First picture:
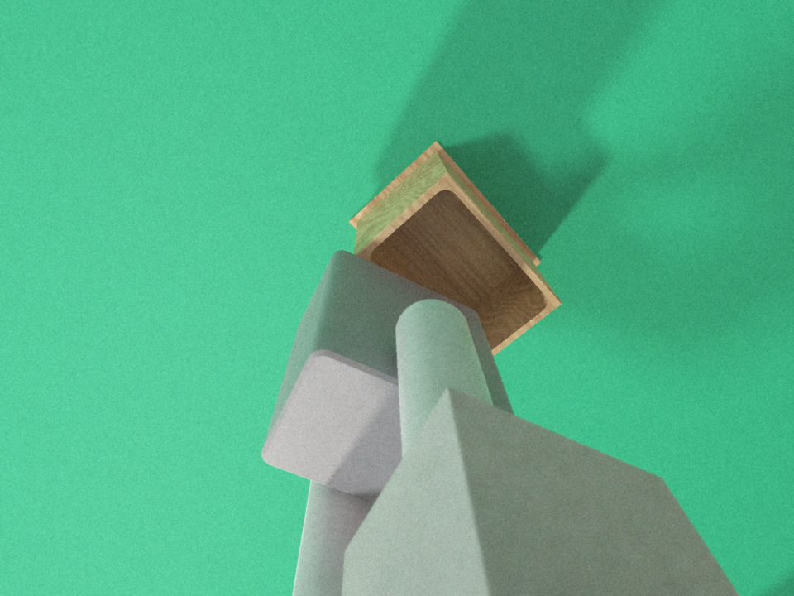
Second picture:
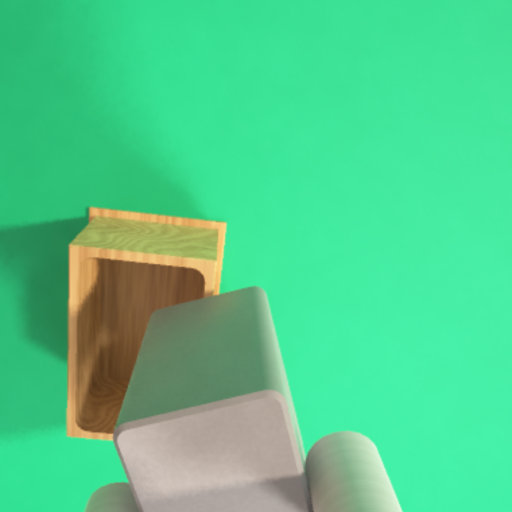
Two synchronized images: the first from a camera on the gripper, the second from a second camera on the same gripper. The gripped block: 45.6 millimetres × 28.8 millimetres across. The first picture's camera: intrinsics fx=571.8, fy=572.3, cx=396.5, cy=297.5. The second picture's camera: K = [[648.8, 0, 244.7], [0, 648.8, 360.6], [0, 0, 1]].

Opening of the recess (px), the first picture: [460, 281]
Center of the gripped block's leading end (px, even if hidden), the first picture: [388, 321]
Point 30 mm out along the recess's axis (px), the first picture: [476, 329]
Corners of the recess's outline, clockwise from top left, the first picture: [364, 257], [446, 184], [552, 303], [472, 365]
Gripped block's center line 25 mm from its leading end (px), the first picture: [389, 365]
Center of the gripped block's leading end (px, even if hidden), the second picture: [228, 380]
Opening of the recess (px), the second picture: [137, 354]
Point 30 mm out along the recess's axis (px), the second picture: [119, 411]
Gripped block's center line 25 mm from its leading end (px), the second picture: [229, 429]
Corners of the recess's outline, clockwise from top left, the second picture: [78, 255], [206, 269], [189, 440], [75, 430]
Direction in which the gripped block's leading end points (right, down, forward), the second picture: [-0.03, -0.40, 0.92]
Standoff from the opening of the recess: 0.2 mm
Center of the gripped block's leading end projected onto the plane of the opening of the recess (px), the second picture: [228, 380]
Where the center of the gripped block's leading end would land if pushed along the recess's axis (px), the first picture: [388, 321]

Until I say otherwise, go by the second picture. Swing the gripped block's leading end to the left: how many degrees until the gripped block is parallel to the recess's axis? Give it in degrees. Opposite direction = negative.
0.0

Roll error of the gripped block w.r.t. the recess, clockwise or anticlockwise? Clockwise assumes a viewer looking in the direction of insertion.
Anticlockwise

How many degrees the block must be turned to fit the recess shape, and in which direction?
20.8° clockwise

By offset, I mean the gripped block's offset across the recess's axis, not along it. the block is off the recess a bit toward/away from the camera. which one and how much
away, 3.4 mm

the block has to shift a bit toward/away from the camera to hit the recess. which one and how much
toward, 3.4 mm
